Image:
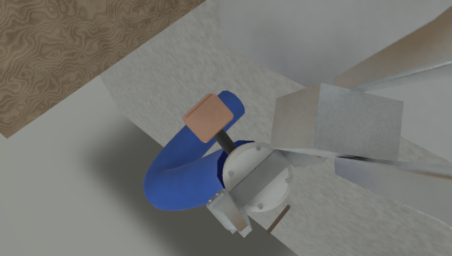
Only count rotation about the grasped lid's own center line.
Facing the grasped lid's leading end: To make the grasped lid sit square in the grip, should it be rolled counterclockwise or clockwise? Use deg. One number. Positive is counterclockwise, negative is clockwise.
-10
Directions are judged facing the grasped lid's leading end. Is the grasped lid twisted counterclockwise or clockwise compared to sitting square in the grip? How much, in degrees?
Counterclockwise, 10 deg
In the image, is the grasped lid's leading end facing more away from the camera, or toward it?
Away
